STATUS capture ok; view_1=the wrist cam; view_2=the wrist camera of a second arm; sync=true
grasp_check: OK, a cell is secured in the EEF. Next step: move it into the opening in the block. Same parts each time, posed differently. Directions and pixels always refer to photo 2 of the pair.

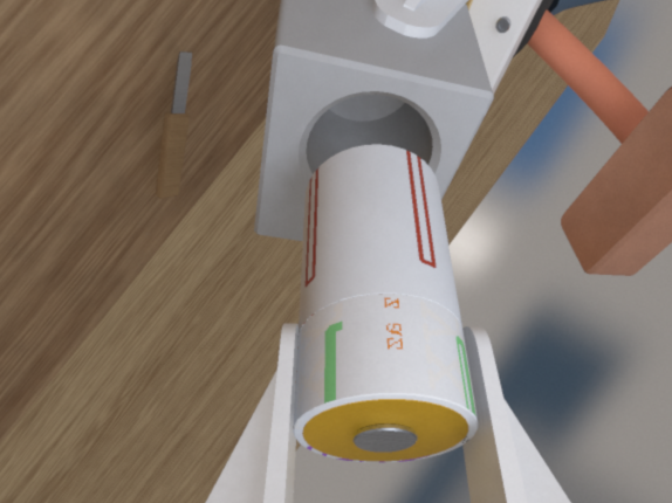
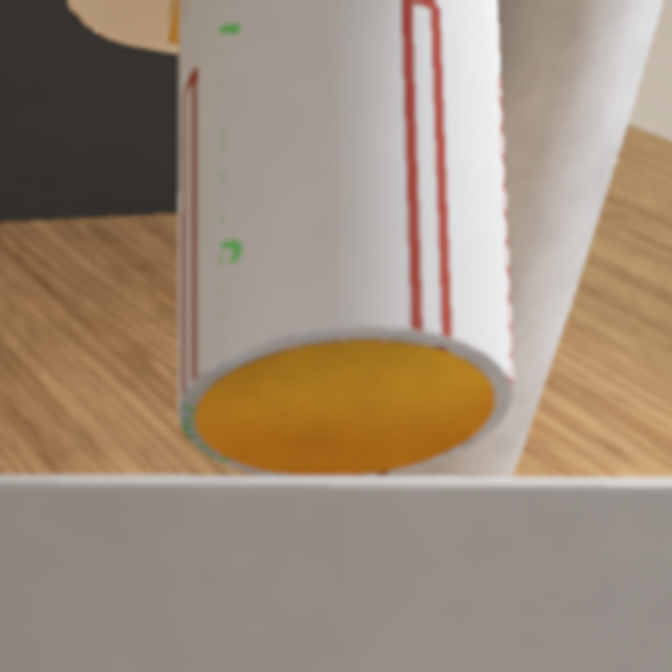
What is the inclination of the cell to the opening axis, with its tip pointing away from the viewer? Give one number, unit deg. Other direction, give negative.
+0.2
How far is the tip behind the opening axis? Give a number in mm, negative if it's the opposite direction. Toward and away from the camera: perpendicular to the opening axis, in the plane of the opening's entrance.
0.0
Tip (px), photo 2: [342, 418]
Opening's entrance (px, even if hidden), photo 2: [345, 573]
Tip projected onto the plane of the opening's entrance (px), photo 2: [345, 573]

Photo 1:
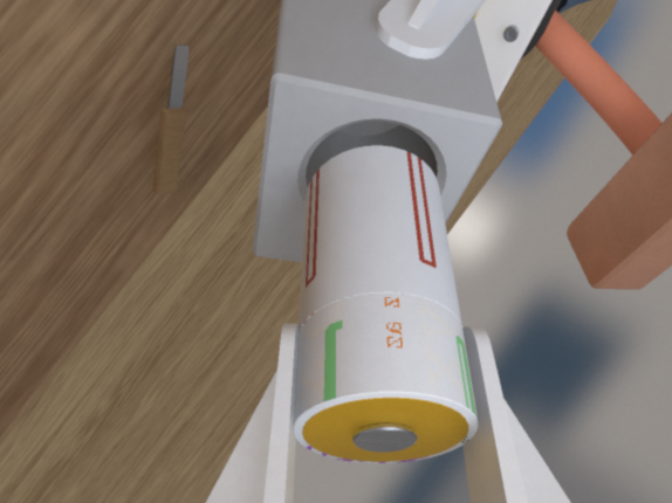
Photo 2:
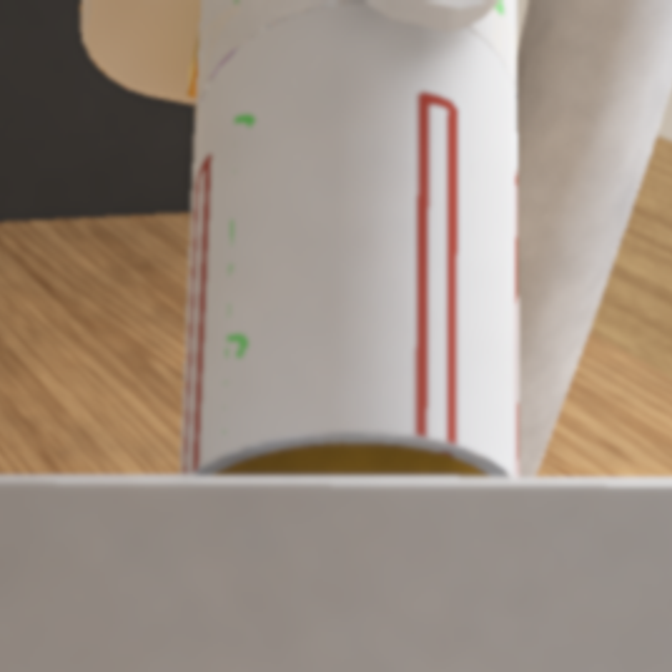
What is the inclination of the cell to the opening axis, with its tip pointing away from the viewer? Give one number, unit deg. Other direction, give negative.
-0.9
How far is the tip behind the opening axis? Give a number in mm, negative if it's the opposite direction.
0.0
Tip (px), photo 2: [344, 510]
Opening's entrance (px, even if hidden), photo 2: [345, 573]
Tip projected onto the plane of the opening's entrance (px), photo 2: [346, 573]

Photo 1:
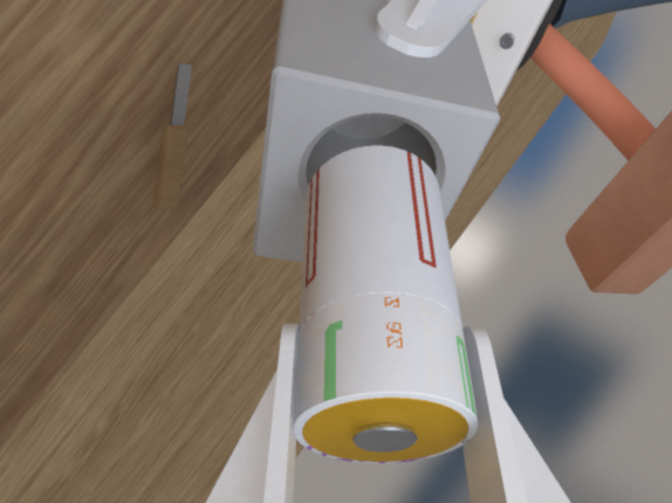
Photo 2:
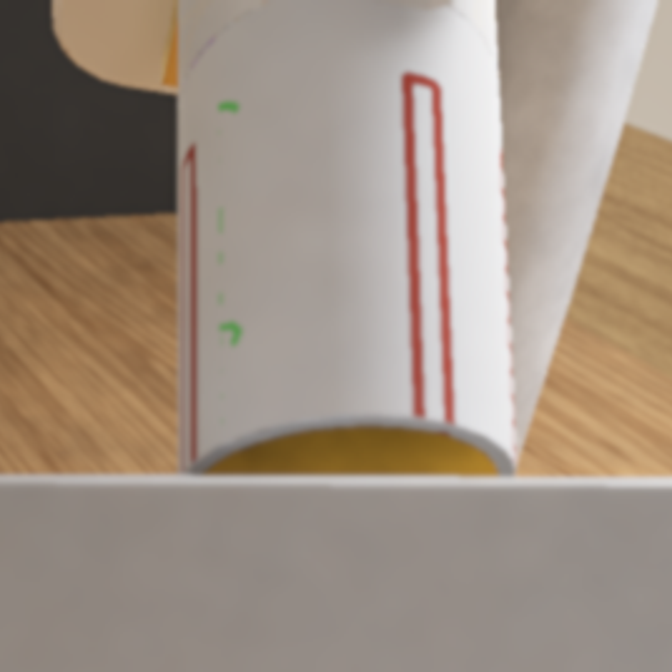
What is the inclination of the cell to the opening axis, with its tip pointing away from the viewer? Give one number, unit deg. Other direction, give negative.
0.0
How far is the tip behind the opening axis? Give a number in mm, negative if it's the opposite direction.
0.0
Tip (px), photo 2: [343, 494]
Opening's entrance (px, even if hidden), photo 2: [345, 573]
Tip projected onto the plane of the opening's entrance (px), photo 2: [345, 573]

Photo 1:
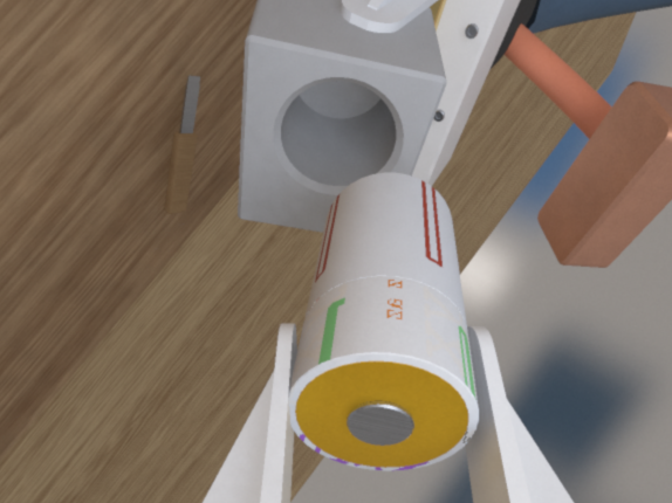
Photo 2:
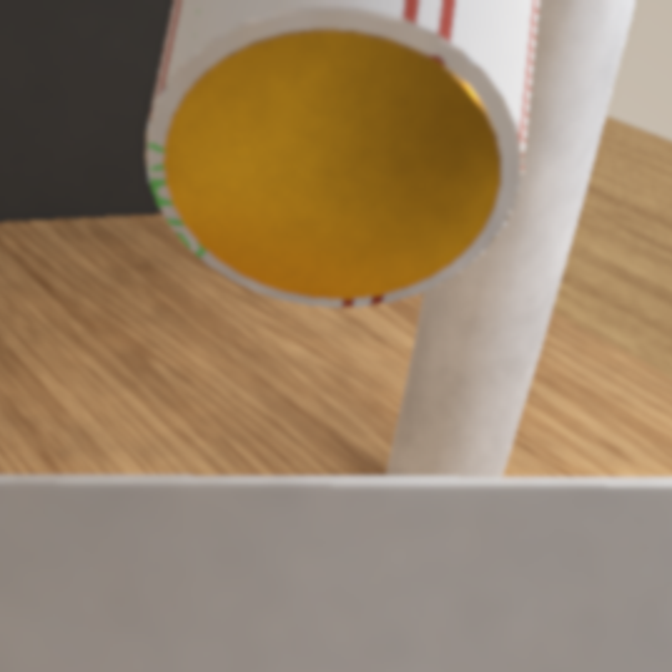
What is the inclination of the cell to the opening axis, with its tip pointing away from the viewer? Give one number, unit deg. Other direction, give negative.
-7.7
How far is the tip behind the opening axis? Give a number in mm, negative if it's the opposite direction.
-15.0
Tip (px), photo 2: [328, 185]
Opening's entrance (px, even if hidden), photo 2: [345, 573]
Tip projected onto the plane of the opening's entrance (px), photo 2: [335, 519]
